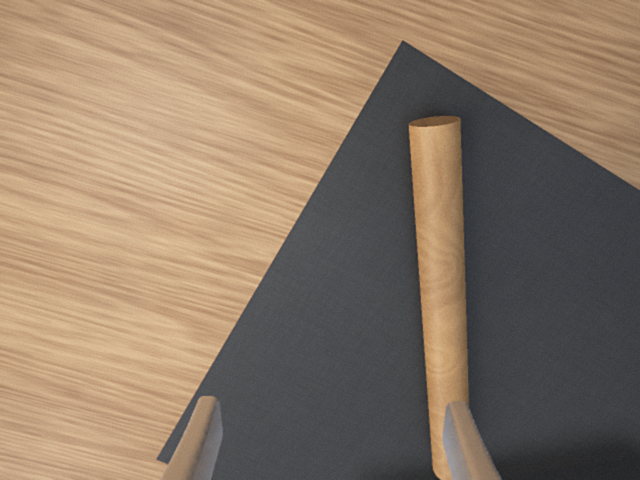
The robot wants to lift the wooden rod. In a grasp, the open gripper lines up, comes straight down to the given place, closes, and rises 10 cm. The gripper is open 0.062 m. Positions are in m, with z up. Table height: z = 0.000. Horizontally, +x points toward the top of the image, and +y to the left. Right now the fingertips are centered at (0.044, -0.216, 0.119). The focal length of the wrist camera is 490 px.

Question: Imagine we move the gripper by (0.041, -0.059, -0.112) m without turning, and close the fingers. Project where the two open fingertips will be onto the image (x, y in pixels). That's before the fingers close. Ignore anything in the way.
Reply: (395, 171) and (533, 172)

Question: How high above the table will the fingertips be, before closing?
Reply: 0.006 m

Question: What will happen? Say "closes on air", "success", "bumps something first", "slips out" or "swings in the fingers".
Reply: success

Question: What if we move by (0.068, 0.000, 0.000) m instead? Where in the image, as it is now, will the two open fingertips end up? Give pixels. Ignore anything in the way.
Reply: (197, 183) and (474, 184)

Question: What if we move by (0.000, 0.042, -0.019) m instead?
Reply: (101, 371) and (296, 375)

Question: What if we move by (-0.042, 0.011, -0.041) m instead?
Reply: (225, 423) and (384, 426)

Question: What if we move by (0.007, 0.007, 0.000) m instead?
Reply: (194, 397) and (421, 402)

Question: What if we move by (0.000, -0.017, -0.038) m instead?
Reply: (292, 339) and (470, 341)

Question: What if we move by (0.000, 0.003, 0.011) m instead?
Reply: (200, 445) and (440, 451)

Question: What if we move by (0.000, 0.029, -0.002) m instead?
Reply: (120, 410) and (338, 414)
